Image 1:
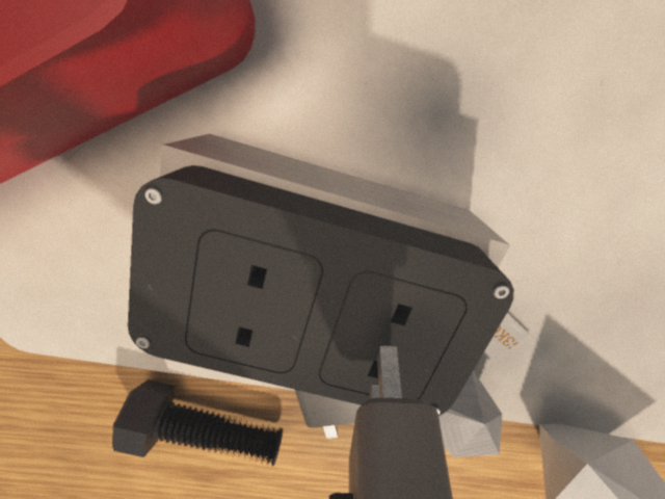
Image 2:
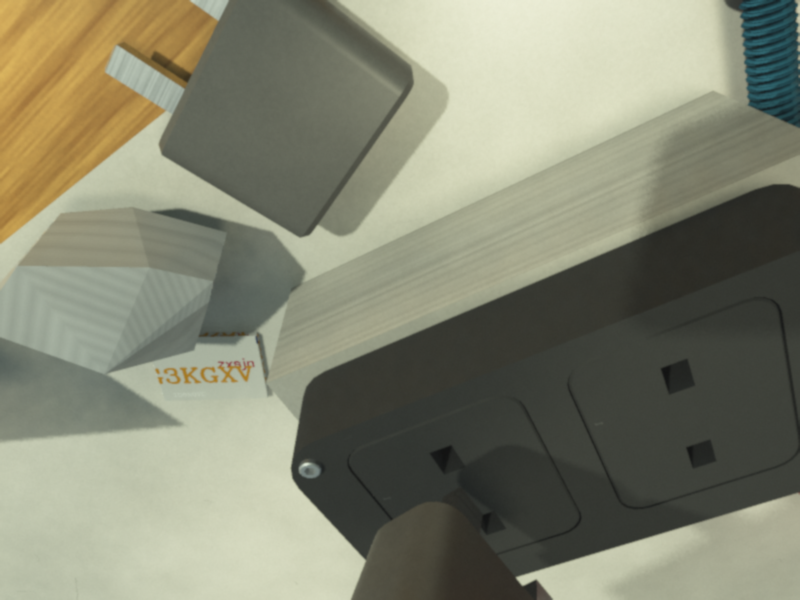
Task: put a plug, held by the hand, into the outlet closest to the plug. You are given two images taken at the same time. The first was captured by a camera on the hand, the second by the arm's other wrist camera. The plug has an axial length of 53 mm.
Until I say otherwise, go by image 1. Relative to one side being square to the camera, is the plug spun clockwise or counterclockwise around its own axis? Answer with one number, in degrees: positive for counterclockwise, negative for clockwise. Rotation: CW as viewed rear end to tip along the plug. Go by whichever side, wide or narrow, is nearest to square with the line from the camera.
-8
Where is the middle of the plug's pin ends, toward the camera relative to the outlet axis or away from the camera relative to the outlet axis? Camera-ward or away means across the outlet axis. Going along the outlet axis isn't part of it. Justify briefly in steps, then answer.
Image 1: tip at [381, 370], outlet at [388, 343]
Image 2: tip at [500, 549], outlet at [470, 493]
Let g be the gap along the axis, d the offset away from image 1's camera, and s the offset to the right in image 1
s ≈ -3.4 mm
In image 1 it looks 6.8 mm out along the axis: 0.63 g + 0.77 d + 0.02 s = 6.8
In image 2 it looks 10.0 mm out along the axis: 0.79 g - 0.44 d + 0.42 s = 10.0
Solving: g = 13.4 mm, d = -2.0 mm
Answer: toward
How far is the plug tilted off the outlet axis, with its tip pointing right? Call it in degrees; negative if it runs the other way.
5
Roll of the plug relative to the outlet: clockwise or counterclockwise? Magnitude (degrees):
15° counterclockwise
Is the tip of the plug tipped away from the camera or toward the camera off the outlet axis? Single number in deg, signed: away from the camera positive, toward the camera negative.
-21
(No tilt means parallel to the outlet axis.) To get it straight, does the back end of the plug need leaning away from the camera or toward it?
Toward the camera
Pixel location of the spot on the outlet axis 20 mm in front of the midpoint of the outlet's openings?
[398, 393]
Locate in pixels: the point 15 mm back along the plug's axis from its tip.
[385, 429]
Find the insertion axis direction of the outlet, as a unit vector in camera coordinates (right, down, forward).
[0.03, -0.40, 0.92]
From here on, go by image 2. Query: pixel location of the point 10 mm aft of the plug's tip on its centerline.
[497, 591]
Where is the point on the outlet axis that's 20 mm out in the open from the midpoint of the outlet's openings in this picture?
[485, 590]
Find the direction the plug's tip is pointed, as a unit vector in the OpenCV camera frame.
[0.22, -0.27, 0.94]
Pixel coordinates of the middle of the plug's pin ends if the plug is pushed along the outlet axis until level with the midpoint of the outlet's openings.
[488, 487]
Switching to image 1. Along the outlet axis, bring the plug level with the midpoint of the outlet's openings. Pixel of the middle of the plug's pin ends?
[377, 339]
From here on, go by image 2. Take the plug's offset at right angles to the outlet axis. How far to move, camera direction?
0.8 mm away from the camera.
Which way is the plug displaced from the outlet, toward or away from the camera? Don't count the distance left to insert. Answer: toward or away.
toward
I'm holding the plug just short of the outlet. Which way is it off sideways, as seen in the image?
Right.
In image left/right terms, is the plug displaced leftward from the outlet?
No
